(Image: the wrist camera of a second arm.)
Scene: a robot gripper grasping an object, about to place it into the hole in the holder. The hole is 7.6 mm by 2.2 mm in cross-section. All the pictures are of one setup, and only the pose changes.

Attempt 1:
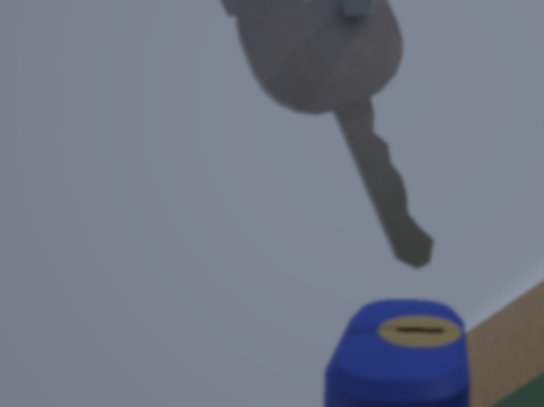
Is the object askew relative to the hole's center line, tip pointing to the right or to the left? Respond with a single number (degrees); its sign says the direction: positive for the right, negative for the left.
24
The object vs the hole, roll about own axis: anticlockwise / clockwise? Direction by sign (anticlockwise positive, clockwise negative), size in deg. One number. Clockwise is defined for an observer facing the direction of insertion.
25

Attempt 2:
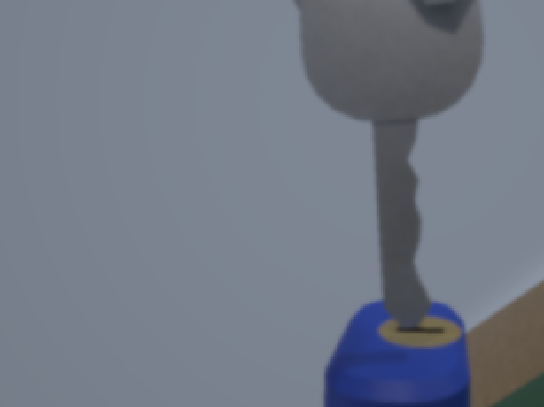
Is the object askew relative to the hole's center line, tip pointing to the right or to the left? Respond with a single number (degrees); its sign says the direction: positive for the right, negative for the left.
4
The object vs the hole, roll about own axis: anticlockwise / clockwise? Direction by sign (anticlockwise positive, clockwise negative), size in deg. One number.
0

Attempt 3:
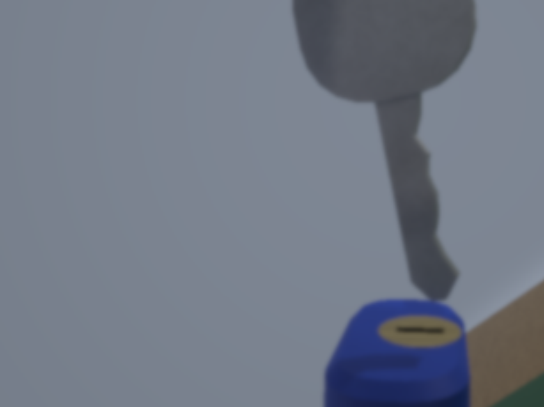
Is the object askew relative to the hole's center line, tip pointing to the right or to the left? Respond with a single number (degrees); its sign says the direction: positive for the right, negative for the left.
12
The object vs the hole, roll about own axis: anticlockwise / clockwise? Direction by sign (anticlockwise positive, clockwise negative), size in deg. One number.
-14

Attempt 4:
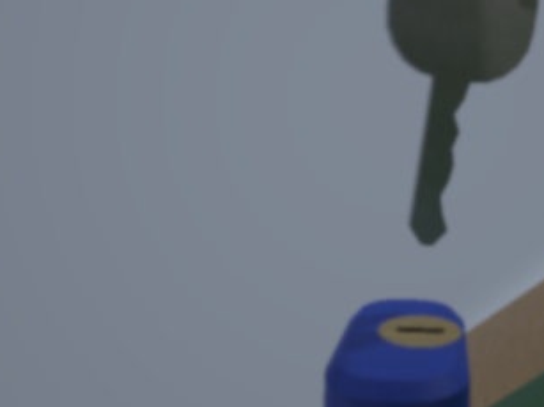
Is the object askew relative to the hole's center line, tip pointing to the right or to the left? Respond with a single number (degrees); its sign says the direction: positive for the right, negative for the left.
-9
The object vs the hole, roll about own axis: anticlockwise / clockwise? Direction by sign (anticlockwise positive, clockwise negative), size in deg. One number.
19

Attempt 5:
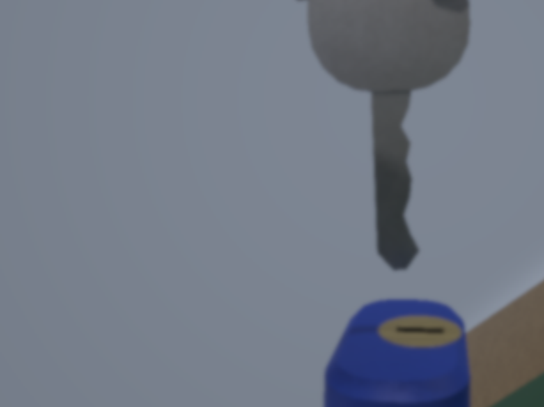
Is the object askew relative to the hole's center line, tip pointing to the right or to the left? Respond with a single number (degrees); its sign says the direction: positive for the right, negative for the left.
3
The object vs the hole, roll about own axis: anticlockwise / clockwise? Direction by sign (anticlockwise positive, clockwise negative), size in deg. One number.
9

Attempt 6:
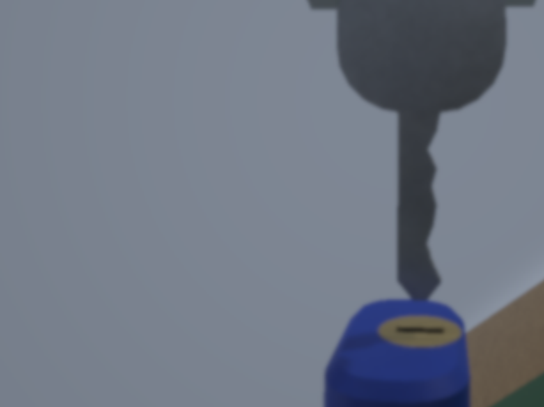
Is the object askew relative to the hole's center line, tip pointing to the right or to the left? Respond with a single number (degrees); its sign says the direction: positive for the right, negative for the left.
0
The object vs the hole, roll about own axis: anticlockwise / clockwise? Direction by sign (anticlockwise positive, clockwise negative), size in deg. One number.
0

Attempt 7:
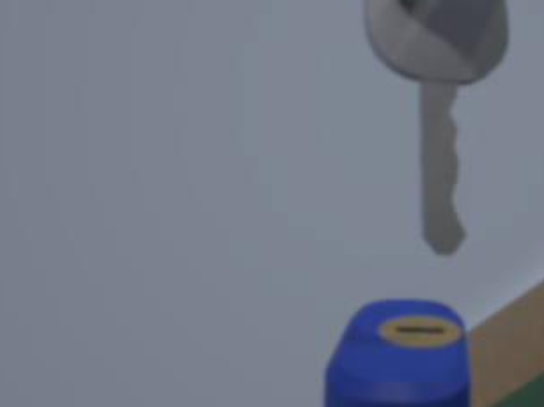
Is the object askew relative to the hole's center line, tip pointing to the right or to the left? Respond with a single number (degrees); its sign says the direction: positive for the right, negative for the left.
1
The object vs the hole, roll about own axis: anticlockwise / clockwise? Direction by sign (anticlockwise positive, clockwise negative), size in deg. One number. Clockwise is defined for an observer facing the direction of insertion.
20

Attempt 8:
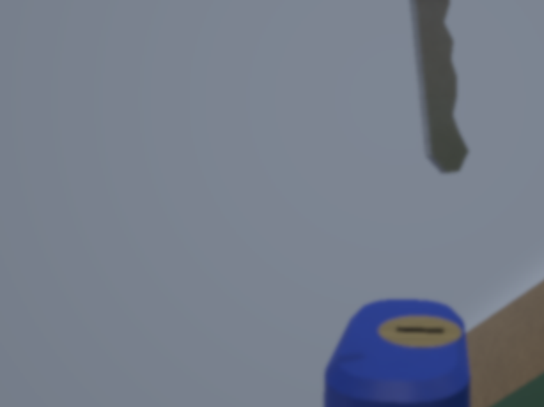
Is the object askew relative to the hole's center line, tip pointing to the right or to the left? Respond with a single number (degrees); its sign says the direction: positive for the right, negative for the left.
6
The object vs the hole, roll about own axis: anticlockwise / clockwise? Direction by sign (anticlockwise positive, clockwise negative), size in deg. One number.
33
